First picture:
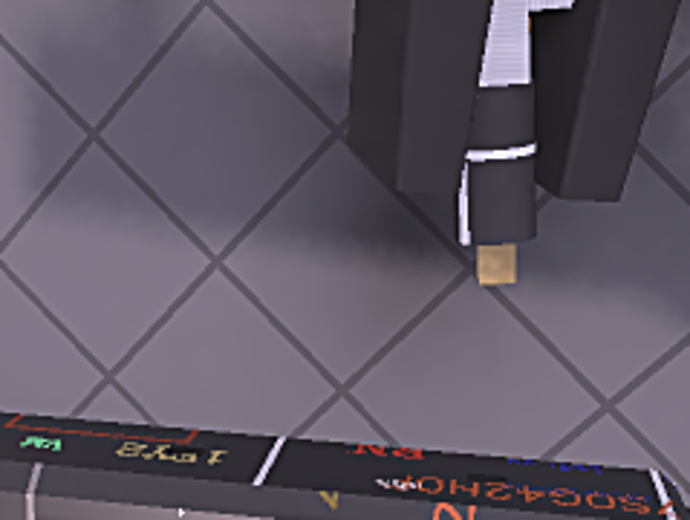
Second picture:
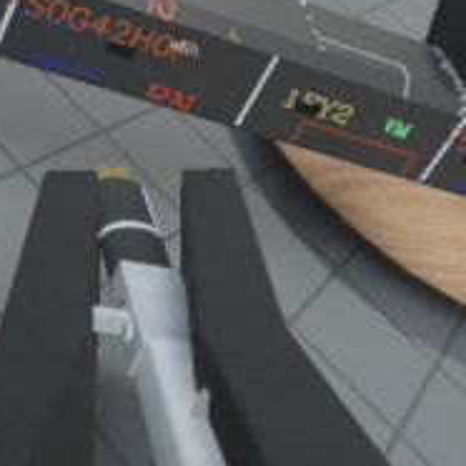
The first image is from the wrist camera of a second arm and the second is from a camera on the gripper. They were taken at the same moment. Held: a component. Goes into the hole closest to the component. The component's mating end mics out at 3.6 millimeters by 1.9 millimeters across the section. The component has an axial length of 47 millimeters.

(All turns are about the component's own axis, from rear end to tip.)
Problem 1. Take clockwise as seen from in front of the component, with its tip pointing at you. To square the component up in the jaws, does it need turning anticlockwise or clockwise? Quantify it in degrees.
Clockwise, 22°

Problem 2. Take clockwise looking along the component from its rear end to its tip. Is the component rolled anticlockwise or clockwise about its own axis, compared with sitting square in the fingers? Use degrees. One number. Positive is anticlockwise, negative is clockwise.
-22
